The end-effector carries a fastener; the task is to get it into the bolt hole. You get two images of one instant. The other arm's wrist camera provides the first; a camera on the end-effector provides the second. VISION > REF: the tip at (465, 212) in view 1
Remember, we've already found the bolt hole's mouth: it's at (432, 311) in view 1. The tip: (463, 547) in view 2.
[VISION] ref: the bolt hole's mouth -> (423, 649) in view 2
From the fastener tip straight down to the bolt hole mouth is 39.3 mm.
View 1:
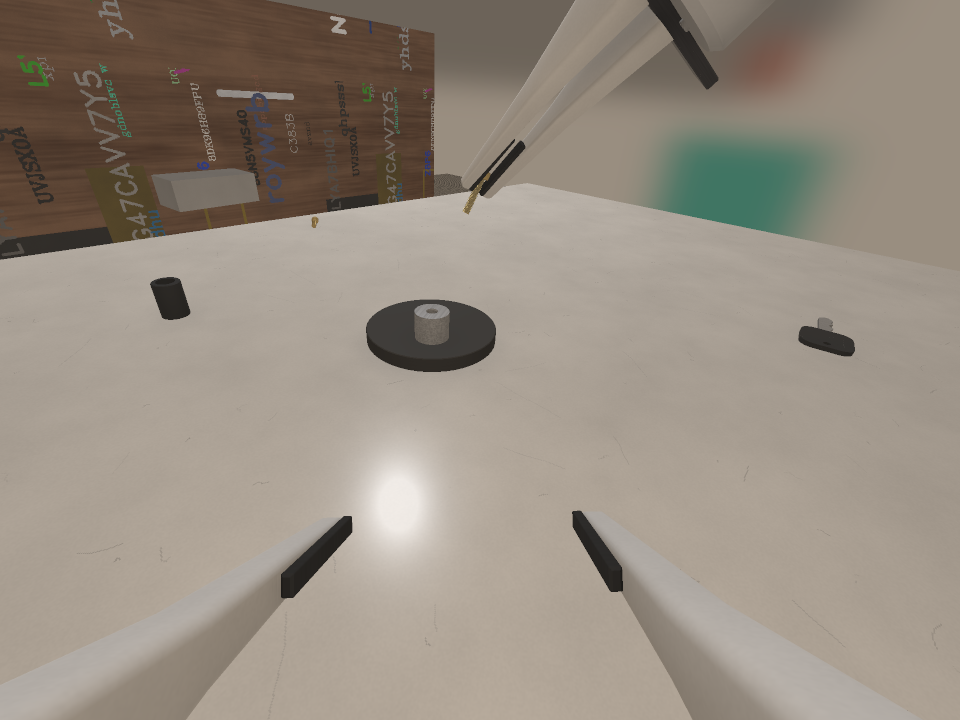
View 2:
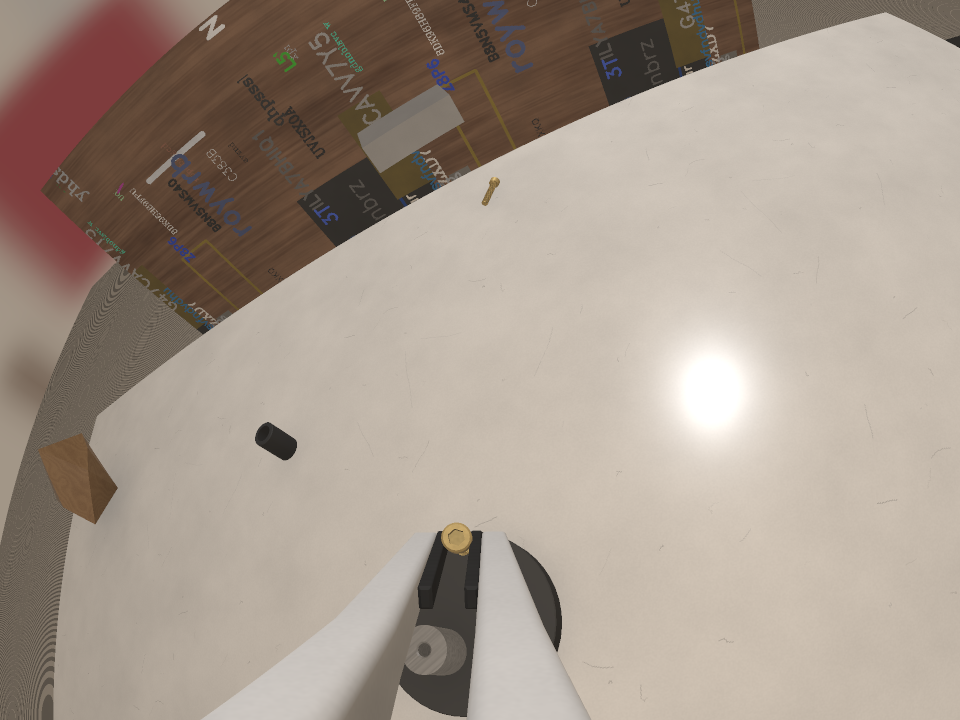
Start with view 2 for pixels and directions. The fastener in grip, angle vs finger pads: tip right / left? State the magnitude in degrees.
0°
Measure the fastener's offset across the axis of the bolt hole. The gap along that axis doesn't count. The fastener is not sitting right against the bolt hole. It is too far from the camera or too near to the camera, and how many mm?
Too near to the camera, by 26.5 mm.
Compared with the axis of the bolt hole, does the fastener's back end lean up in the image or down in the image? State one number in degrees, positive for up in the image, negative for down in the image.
-3
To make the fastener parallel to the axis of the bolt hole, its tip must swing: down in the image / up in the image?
down
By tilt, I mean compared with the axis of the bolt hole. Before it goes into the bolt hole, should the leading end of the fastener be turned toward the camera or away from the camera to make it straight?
toward
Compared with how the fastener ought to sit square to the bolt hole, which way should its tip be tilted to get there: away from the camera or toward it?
Toward it
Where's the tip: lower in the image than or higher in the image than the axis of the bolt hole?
higher
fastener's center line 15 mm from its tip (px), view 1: (478, 185)
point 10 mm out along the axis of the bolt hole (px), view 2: (407, 647)
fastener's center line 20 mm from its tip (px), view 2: (457, 538)
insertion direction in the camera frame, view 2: [0.42, 0.53, 0.74]
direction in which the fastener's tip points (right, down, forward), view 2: [0.03, 0.46, 0.89]
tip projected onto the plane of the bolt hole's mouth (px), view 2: (519, 574)
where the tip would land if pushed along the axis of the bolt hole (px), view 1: (462, 283)
